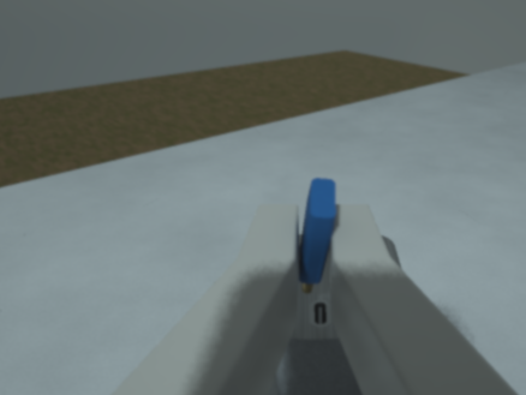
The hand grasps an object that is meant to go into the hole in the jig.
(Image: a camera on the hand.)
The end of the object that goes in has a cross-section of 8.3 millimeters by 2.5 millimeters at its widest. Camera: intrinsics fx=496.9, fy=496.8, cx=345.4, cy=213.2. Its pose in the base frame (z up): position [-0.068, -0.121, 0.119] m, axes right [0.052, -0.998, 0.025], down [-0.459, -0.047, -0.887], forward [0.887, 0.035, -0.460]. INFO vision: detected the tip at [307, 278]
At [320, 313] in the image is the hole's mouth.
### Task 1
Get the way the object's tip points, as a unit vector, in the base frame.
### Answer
[0.45, 0.15, -0.88]
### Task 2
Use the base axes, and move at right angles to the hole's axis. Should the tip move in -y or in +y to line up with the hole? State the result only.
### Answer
-y
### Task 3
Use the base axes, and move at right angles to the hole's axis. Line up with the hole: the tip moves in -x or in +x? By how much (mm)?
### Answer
-x, 1 mm
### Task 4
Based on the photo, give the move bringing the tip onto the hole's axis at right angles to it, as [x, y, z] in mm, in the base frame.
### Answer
[-1.0, -3.3, 0.0]
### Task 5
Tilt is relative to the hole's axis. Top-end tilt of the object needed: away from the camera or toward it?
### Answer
The top end needs tilting 28° away from the camera.
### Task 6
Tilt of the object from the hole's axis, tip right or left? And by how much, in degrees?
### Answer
Left, 6 deg
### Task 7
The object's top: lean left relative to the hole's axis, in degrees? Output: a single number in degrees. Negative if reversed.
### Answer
-6
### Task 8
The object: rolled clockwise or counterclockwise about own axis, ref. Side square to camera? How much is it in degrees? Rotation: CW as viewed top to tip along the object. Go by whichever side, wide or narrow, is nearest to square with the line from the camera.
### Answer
Counterclockwise, 8 deg
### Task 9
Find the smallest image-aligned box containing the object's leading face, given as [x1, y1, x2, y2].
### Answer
[302, 264, 312, 294]
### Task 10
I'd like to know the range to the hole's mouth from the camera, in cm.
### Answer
12.8 cm
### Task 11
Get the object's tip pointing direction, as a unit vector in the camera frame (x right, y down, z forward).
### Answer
[-0.15, 0.57, 0.81]
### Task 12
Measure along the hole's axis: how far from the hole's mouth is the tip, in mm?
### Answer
10 mm
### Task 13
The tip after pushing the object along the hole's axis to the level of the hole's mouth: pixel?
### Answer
[307, 310]
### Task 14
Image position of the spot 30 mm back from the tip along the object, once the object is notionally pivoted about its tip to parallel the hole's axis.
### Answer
[306, 165]
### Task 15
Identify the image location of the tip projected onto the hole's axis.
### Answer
[320, 281]
